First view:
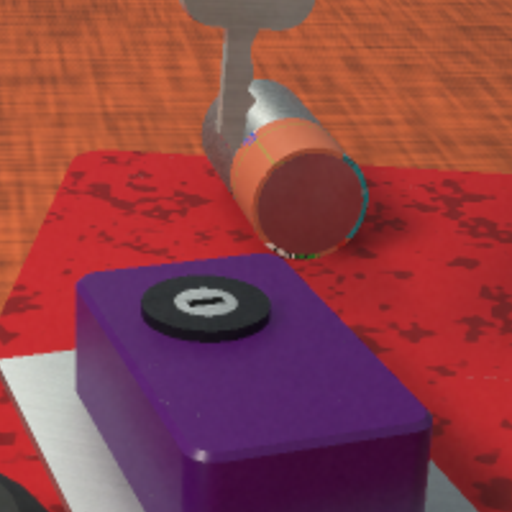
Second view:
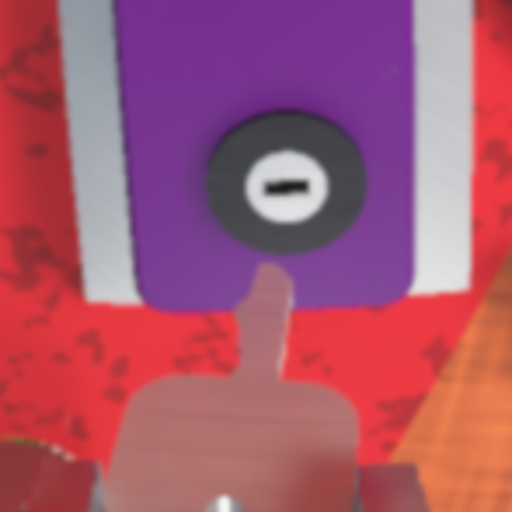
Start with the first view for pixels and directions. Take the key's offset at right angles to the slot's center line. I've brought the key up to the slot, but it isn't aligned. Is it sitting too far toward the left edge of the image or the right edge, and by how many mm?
The right edge, 5 mm
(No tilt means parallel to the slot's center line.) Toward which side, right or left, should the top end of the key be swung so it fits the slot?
left
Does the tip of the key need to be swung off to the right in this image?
Yes.
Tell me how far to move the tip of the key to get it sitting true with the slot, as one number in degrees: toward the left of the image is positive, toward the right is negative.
-2.5°
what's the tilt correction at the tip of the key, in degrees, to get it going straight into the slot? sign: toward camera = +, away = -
-10.8°
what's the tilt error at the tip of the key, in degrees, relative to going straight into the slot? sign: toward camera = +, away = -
+10.8°
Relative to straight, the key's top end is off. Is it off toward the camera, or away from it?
away
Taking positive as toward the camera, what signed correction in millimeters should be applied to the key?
-4 mm
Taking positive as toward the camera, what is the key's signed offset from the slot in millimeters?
+4 mm
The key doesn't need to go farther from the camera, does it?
Yes, it does.
